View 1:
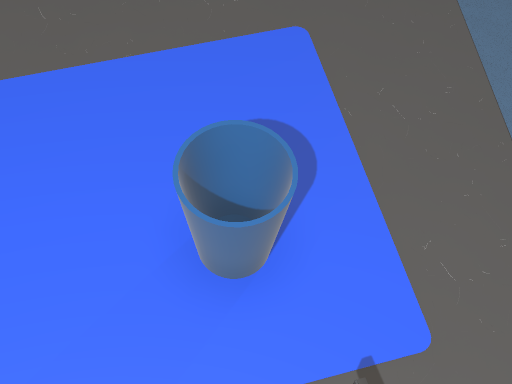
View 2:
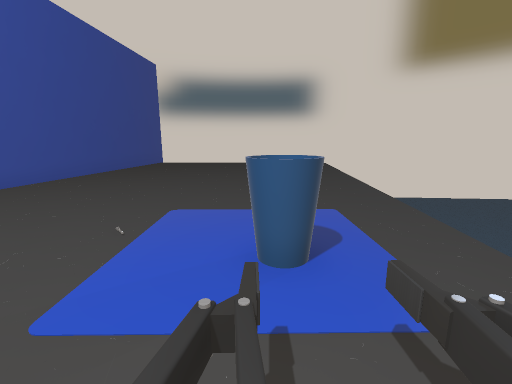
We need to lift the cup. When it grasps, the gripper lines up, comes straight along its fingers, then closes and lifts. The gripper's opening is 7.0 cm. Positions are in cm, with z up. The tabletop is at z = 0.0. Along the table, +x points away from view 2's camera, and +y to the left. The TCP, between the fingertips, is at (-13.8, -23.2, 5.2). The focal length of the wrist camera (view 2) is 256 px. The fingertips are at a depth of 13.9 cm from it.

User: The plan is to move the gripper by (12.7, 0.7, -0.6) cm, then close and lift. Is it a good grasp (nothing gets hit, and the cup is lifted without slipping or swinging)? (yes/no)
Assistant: yes

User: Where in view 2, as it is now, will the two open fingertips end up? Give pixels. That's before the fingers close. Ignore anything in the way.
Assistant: (250, 218) and (318, 217)

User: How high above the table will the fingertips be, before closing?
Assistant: 4.6 cm

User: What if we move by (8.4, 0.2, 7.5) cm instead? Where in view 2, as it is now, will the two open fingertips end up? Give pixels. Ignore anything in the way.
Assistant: (255, 137) and (341, 137)

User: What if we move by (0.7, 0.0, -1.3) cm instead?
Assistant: (258, 289) and (378, 287)

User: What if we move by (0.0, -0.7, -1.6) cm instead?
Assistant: (270, 302) and (395, 301)

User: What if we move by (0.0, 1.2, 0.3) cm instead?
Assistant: (236, 271) and (365, 269)

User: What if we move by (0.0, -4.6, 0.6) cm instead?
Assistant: (343, 265) and (472, 264)

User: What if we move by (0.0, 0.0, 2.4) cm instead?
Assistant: (258, 232) and (390, 231)

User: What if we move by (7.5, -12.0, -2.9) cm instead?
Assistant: (398, 261) and (479, 260)
